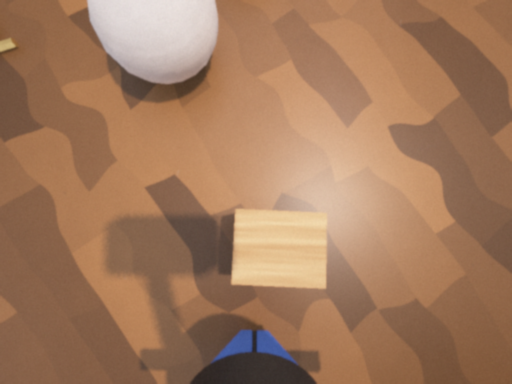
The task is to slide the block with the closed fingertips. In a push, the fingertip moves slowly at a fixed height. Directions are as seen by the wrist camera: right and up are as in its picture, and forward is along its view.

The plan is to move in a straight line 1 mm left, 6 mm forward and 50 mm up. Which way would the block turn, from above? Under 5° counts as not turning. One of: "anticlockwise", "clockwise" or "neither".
clockwise
